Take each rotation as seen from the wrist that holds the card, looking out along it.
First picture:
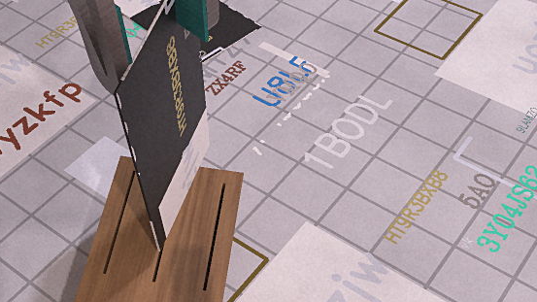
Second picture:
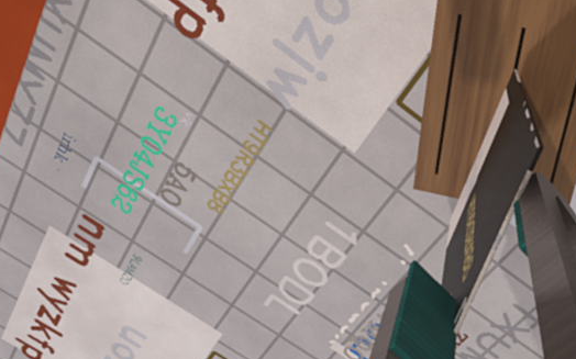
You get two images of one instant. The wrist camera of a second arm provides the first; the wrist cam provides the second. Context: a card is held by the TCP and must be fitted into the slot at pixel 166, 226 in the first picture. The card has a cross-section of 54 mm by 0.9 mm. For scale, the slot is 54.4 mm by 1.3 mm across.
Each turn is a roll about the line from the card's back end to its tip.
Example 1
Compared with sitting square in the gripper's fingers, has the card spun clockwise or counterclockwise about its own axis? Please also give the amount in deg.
counterclockwise, 27°
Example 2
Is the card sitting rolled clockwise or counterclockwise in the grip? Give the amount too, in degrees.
counterclockwise, 27°
